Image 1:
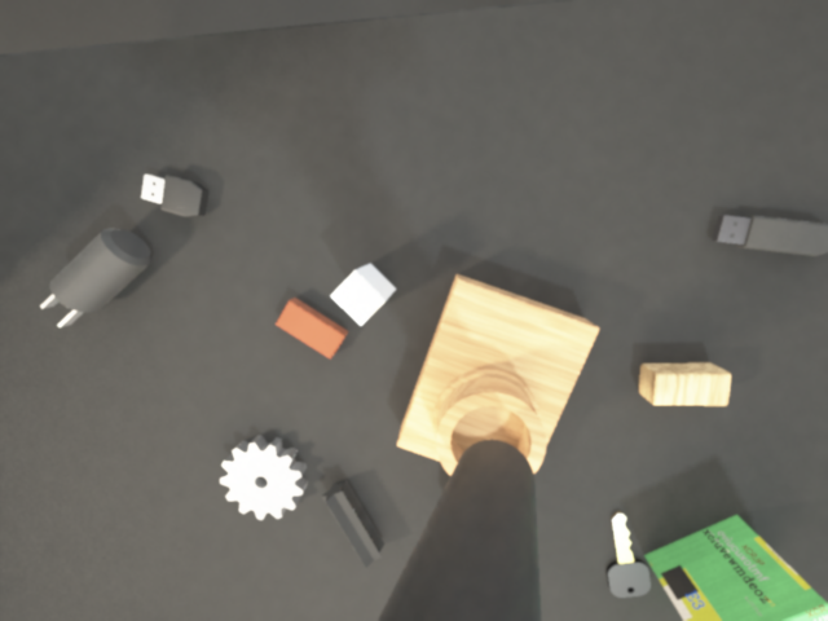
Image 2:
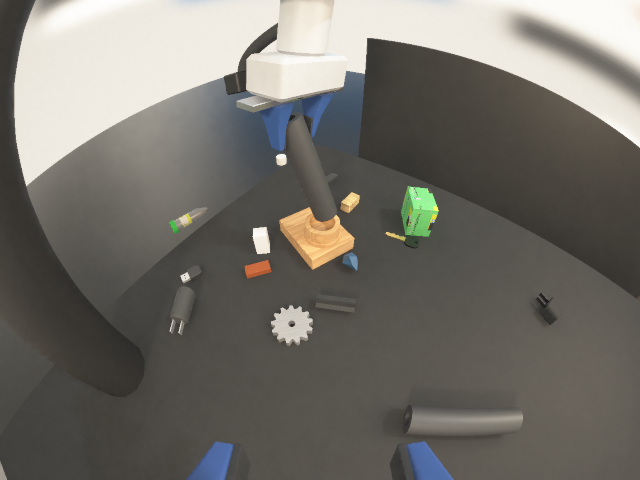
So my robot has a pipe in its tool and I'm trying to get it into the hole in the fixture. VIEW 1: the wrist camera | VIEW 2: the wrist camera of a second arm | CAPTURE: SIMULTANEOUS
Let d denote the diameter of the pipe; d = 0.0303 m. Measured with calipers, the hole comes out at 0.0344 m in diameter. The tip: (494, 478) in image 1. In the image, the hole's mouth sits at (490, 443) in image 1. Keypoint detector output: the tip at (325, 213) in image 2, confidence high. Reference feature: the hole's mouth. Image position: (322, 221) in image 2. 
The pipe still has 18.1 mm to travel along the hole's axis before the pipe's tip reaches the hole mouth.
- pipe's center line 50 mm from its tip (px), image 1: (479, 547)
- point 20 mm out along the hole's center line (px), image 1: (496, 470)
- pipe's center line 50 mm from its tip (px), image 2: (313, 182)
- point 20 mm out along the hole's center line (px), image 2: (322, 210)
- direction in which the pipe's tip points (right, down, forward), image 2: [0.29, 0.63, 0.72]
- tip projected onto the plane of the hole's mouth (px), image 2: (325, 223)
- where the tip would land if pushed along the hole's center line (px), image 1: (489, 453)
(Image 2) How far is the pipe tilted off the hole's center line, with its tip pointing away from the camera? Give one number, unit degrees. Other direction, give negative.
1.8
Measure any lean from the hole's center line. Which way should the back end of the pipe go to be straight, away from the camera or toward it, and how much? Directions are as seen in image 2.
Away from the camera, 1.8 degrees.
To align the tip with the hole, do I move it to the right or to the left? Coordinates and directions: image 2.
left
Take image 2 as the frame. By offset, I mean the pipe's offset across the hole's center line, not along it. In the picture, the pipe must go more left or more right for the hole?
More left
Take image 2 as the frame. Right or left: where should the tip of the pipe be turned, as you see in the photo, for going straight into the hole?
left
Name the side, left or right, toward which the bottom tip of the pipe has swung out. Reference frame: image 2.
right
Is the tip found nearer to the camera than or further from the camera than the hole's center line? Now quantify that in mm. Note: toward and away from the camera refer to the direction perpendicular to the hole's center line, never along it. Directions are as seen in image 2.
nearer, 3.1 mm
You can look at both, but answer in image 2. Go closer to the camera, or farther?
Farther.
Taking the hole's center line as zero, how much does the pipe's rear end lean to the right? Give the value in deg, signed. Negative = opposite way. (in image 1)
-8.3
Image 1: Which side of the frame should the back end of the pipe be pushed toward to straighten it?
Right
